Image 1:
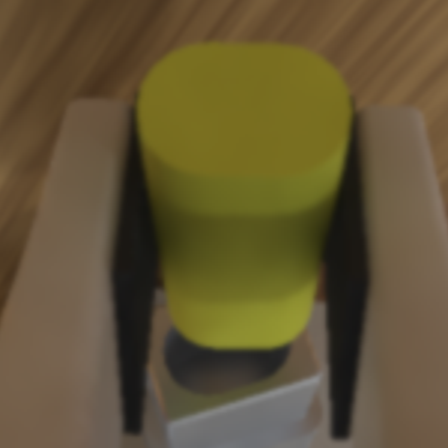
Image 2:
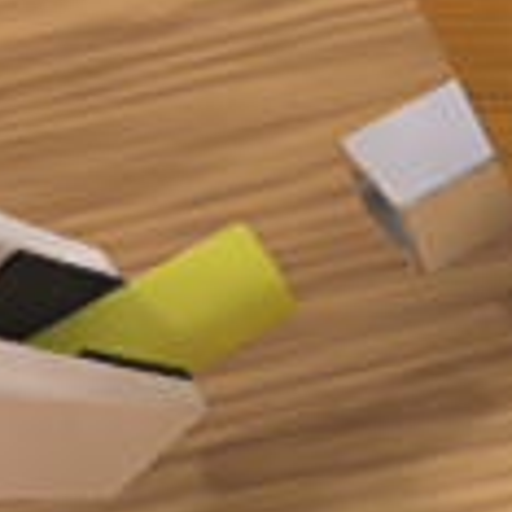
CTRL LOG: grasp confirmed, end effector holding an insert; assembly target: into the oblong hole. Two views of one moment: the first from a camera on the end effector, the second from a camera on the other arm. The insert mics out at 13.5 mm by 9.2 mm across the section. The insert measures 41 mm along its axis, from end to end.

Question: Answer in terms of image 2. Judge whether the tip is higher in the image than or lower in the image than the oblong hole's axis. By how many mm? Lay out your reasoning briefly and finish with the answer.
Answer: Tip at (267, 266), oblong hole at (379, 209)
Gap along the axis ≈ 15.5 mm
Pushed straight in, it lands at (376, 206)
Its miss has a component of 4.4 px toward the top of the picture
Scale that way ≈ 7.94 px/mm
Offset = 4.4 / 7.94 = 0.6 mm
Final answer: 0.6 mm higher
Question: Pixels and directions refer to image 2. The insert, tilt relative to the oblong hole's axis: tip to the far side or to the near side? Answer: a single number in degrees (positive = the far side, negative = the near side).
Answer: +1
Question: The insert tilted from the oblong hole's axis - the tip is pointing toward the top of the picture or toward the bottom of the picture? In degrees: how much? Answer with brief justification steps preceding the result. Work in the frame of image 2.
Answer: Tip at (267, 266)
10 mm back along its center line: (193, 308)
If it were straight, that would be at (192, 307)
The difference has a component of 1.7 px toward the bottom of the picture
At about 8.34 px/mm, that's 1.7 / 8.34 = 0.2 mm
Its rear end leans asin(0.2 / 10) = 1° that way, so its tip points toward the top of the picture
Final answer: 1° up
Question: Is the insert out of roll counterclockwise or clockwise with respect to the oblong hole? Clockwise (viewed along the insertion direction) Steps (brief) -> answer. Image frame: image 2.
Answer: Across its tip, its midline runs from (239, 227) to (295, 305)
Matched to the oblong hole, that would run from (243, 238) to (292, 295)
So it's rolled about 20° clockwise
Final answer: Clockwise
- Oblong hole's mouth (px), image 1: (227, 345)
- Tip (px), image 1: (239, 300)
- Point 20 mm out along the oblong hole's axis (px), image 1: (232, 288)
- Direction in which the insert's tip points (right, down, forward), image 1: [0.01, 0.42, 0.91]
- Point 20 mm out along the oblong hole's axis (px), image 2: (237, 288)
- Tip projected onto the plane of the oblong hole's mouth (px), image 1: (235, 342)
